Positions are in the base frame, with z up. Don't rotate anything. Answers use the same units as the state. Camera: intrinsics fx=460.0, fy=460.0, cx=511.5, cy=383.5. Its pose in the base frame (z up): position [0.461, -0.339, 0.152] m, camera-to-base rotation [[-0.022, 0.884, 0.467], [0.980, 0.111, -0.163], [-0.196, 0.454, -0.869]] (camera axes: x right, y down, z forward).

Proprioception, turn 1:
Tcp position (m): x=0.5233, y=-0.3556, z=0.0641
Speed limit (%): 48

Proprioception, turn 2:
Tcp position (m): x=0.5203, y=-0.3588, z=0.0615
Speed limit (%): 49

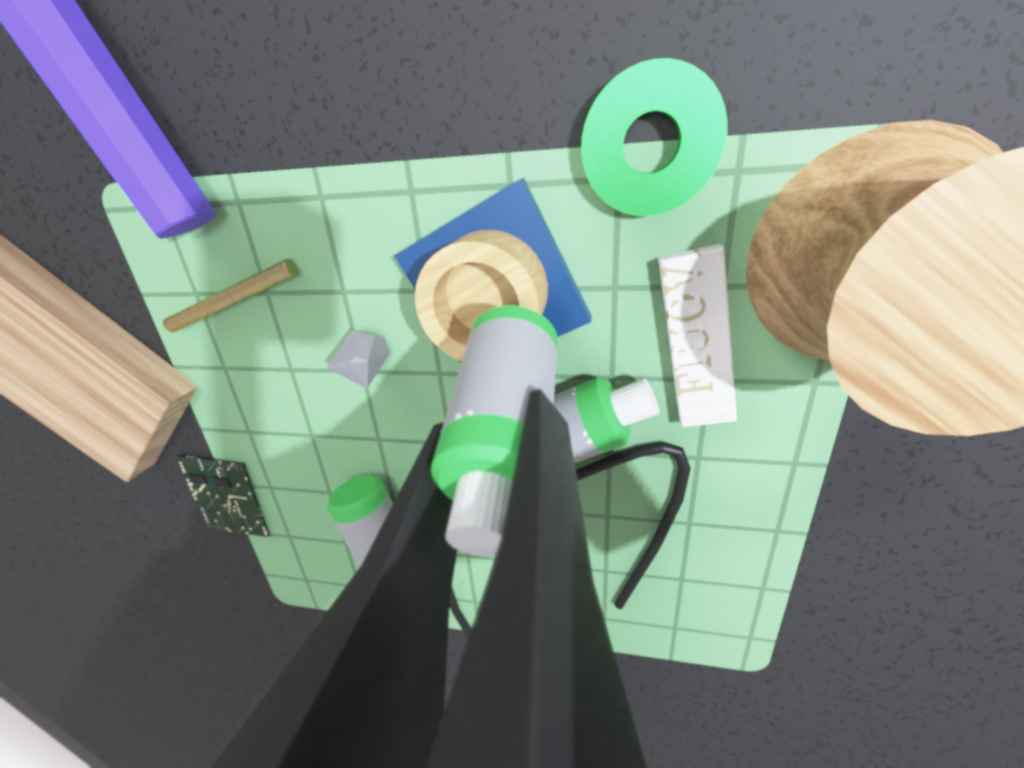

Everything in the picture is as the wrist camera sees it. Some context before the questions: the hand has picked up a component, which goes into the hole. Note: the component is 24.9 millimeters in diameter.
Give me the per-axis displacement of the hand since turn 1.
x=-0.0030, y=-0.0032, z=-0.0026

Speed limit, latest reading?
49%

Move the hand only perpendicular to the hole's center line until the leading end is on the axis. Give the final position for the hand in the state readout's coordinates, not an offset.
x=0.5144, y=-0.3717, z=0.0615
